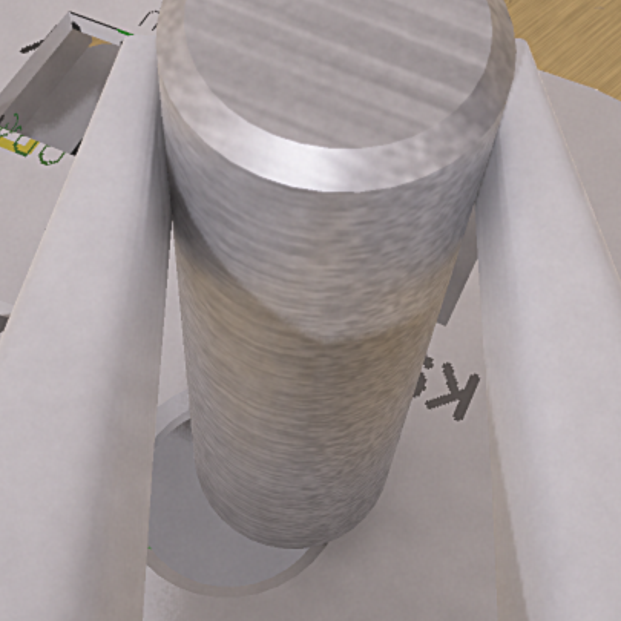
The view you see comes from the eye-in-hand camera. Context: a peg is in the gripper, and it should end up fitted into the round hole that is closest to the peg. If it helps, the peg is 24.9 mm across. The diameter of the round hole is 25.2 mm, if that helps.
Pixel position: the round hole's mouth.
(231, 481)
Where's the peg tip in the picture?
(292, 453)
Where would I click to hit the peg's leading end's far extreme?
(285, 376)
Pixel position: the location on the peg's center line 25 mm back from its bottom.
(299, 380)
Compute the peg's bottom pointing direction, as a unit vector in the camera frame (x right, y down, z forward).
[-0.05, 0.55, 0.83]
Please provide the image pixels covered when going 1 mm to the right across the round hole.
7.9
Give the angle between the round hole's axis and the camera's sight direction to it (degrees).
23.5
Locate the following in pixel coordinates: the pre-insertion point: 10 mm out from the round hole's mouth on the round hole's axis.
(227, 447)
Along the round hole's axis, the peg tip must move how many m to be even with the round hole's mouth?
0.0014 m
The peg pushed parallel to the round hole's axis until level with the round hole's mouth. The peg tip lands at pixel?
(292, 458)
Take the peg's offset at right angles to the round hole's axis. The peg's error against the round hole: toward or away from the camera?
Away
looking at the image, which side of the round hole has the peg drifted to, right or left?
right
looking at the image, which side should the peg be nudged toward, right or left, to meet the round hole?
left
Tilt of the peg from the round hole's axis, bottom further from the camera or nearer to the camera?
further
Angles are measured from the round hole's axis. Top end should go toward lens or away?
away
